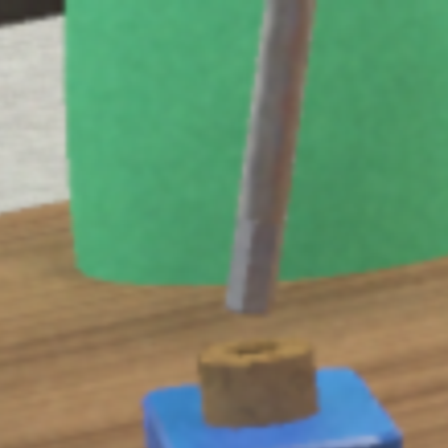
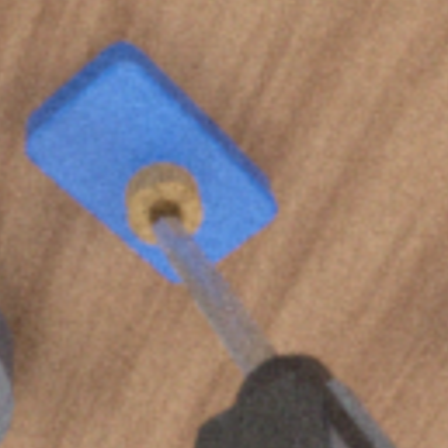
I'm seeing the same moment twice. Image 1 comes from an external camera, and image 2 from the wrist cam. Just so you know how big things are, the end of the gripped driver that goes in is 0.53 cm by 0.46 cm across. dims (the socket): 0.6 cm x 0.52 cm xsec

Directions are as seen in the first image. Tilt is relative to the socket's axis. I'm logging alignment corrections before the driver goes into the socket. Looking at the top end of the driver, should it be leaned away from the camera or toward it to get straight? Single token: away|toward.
toward
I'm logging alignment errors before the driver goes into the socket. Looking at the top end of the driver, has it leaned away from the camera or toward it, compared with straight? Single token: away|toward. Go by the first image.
away
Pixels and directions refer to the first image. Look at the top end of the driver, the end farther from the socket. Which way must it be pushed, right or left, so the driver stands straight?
Left
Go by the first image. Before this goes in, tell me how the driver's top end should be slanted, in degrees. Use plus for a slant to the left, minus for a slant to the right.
+14°
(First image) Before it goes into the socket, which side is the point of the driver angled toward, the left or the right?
It's angled toward the left.
